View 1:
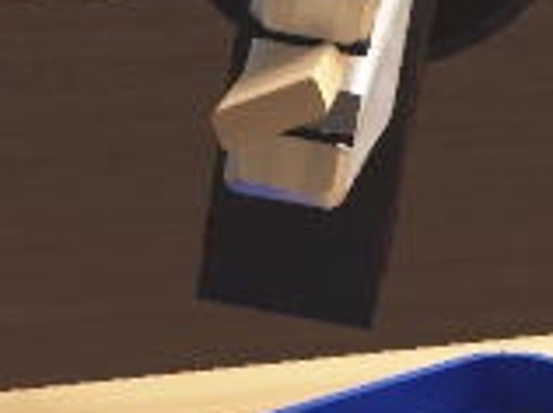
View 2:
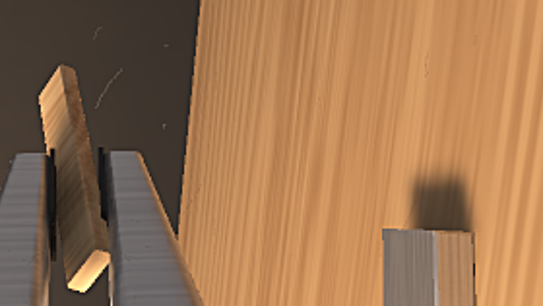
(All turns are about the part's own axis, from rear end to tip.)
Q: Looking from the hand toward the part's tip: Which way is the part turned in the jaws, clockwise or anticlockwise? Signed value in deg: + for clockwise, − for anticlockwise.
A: +31
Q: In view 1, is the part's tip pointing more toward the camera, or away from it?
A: toward
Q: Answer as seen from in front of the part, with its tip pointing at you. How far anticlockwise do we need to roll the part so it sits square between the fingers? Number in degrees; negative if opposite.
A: -31
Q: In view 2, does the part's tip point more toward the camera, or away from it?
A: away
